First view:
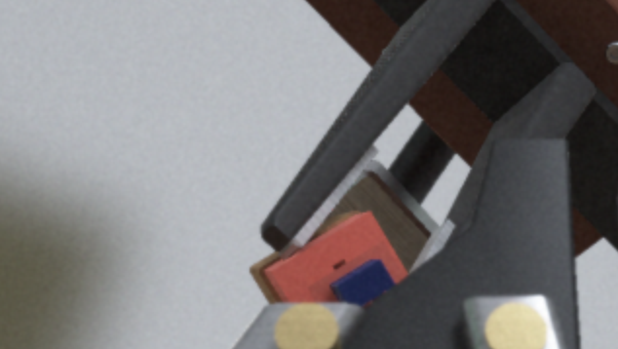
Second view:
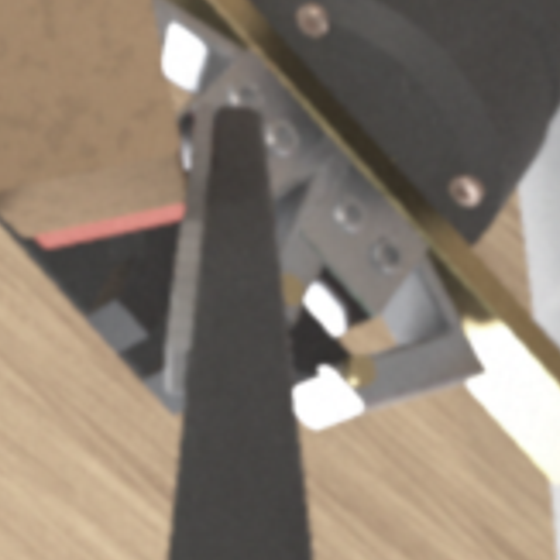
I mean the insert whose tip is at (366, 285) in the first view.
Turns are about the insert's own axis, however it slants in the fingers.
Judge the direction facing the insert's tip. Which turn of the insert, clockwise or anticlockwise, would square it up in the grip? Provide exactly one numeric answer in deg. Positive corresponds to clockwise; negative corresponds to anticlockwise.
-15
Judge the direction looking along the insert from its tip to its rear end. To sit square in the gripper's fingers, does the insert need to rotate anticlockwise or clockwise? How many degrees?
15° anticlockwise
